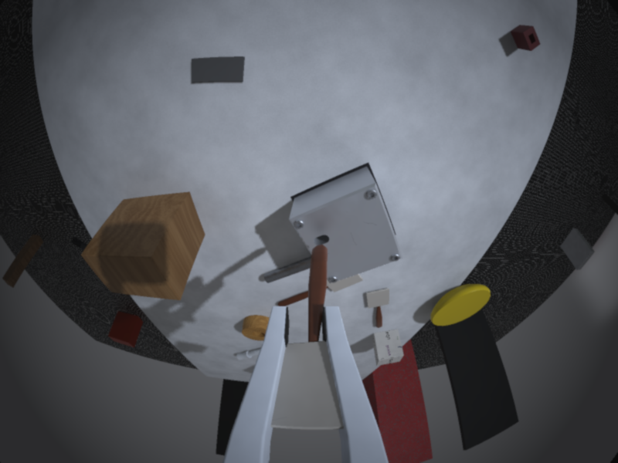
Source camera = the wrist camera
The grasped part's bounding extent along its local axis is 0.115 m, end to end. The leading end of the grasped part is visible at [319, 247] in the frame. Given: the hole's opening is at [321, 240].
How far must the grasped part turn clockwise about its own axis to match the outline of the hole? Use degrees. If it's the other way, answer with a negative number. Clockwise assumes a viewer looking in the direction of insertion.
-12
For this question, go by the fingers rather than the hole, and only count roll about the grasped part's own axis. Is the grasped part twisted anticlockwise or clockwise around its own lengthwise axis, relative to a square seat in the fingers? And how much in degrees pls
Anticlockwise, 16 deg
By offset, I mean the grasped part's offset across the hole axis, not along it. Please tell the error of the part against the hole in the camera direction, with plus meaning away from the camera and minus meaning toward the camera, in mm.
-1.7 mm
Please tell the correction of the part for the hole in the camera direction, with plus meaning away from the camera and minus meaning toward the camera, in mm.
+1.7 mm
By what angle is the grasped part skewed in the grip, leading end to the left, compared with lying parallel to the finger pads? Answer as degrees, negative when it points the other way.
-5
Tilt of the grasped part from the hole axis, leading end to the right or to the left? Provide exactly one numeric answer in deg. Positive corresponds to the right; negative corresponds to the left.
1
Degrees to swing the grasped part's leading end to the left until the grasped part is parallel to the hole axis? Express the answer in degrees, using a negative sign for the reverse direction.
1
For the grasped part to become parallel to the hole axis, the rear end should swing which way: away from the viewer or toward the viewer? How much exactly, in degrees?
Away, 1 deg
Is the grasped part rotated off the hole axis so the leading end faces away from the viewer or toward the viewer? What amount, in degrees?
Away, 1 deg
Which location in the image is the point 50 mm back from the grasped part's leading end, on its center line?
[316, 302]
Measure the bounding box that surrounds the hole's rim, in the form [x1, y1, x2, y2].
[313, 234, 329, 245]
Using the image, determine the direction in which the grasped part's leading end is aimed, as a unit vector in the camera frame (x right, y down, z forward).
[0.08, -0.53, 0.85]
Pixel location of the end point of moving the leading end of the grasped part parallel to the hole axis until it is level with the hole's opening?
[320, 238]
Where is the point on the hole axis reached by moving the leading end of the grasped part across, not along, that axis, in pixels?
[321, 249]
